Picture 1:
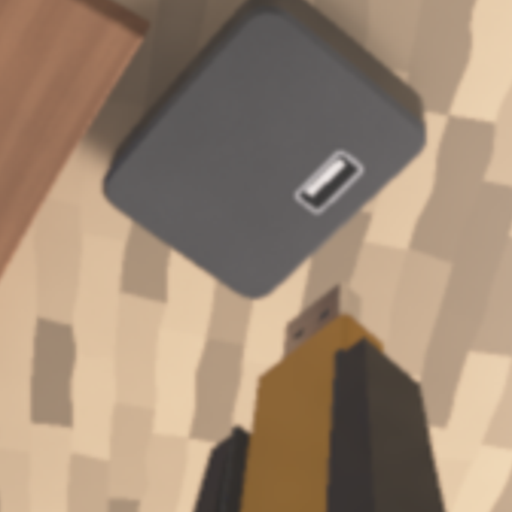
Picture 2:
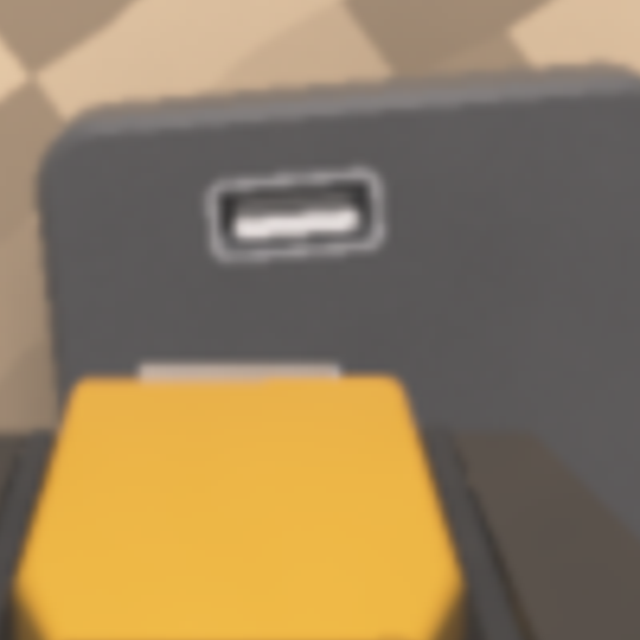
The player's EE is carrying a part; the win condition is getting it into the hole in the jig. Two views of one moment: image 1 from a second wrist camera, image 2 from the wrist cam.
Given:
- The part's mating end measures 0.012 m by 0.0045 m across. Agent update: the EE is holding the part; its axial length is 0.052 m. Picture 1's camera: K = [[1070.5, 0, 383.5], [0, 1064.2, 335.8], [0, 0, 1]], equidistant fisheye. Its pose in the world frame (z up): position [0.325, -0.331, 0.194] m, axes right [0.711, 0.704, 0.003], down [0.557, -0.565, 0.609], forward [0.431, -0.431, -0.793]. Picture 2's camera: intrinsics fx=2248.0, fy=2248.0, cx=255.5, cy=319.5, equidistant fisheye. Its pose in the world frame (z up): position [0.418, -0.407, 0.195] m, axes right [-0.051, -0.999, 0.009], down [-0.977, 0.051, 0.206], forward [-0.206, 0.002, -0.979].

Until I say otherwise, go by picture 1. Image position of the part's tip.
(323, 310)
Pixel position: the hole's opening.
(328, 182)
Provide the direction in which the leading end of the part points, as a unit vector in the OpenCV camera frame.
[-0.01, -0.61, 0.79]
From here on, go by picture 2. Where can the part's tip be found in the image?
(238, 400)
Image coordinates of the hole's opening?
(295, 215)
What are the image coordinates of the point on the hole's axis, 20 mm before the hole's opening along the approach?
(302, 259)
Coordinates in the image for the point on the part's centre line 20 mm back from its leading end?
(238, 491)
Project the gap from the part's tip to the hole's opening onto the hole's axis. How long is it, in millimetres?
50 mm
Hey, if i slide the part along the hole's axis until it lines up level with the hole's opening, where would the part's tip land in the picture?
(237, 254)
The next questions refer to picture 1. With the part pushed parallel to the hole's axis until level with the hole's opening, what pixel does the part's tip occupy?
(335, 156)
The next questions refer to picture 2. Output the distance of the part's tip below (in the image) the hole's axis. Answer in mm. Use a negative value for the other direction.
3
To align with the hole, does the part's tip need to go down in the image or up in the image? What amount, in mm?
3 mm up
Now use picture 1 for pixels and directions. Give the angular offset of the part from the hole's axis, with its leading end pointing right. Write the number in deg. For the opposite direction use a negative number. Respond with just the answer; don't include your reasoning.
0
